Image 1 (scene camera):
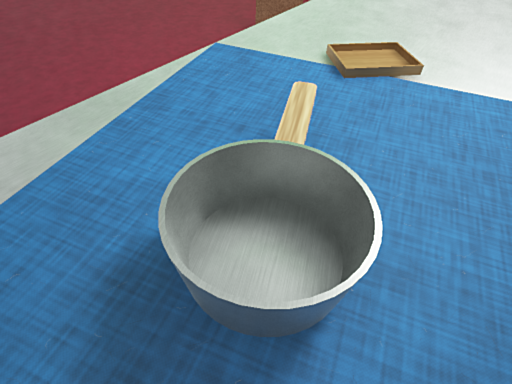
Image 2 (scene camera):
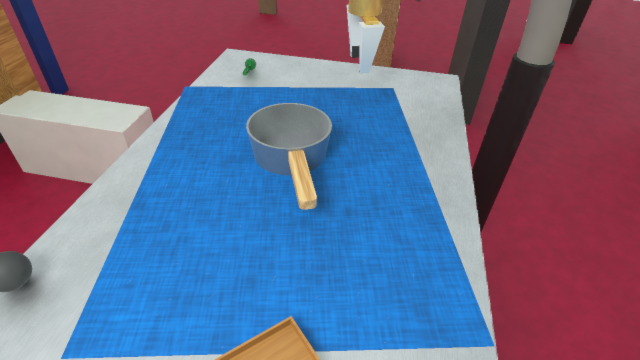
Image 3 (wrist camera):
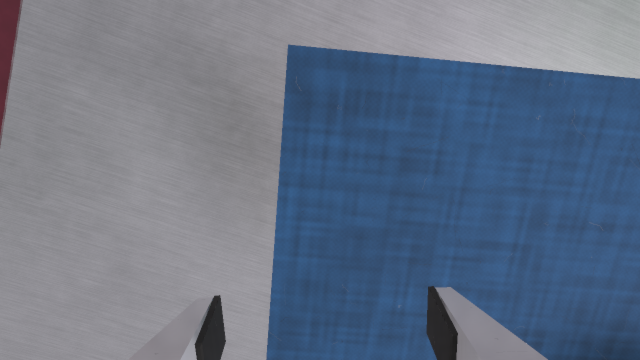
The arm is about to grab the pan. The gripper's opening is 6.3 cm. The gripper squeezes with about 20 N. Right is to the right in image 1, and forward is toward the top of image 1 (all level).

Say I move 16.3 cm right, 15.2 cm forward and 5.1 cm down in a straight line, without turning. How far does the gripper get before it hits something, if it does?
About 15.8 cm
